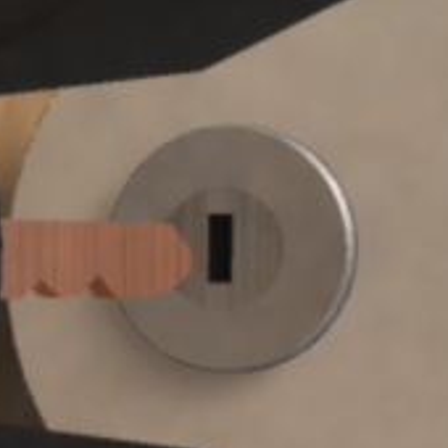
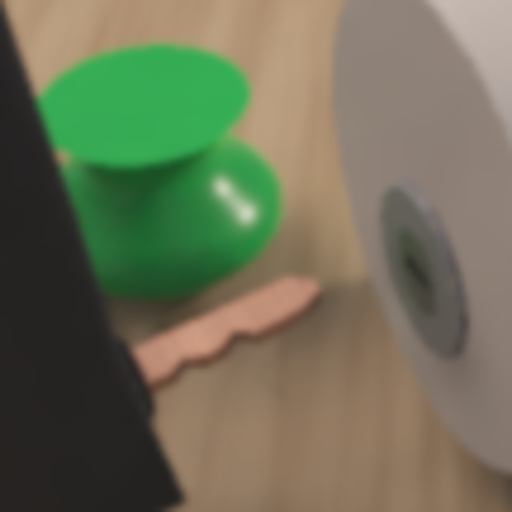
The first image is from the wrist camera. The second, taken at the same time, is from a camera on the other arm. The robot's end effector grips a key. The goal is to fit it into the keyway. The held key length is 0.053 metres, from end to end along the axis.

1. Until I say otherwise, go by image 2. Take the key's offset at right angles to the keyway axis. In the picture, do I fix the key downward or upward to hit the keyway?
Fix it downward in the picture.

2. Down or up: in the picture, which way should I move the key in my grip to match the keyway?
down

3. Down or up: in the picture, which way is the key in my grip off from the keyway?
up

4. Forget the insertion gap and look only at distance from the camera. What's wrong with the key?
Too close to the camera.

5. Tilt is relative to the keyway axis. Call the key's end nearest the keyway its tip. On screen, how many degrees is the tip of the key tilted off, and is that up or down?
7°, up

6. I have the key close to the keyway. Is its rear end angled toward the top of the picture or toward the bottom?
Bottom

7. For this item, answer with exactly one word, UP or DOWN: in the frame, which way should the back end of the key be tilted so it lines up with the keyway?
UP

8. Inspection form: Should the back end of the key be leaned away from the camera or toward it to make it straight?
The back end should be leaned 6° toward the camera.
